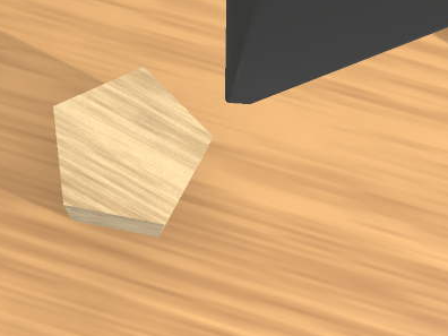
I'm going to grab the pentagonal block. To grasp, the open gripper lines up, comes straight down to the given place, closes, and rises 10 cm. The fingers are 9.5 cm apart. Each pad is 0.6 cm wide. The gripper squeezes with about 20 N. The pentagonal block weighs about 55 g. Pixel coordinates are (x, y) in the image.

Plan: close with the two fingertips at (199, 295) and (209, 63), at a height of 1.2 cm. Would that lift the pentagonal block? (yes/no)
no
